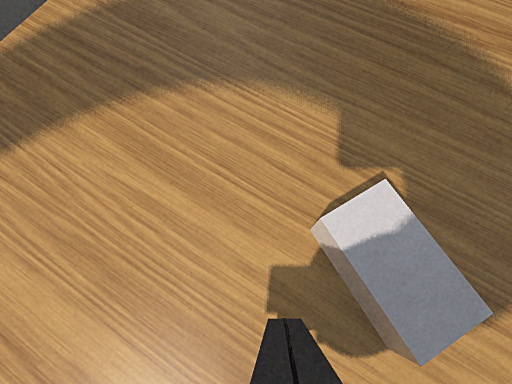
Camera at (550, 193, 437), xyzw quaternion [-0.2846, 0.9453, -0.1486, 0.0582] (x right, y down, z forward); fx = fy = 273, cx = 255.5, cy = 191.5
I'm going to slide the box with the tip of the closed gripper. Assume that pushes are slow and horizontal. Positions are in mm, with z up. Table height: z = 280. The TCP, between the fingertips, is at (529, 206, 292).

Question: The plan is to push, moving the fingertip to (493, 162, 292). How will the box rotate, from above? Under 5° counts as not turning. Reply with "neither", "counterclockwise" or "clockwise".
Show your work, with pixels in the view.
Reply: The push goes from (284, 331) to (395, 294).
In the view, it goes mostly right.
The center of mass is at (387, 264).
The push's line passes below the center of mass.
Pushing right, below the center of mass, turns it counterclockwise.
Answer: counterclockwise

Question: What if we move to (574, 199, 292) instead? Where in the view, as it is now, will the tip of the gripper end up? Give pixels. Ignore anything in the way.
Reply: (216, 265)

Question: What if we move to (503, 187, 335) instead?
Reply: (393, 349)

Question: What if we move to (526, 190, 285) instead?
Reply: (305, 305)
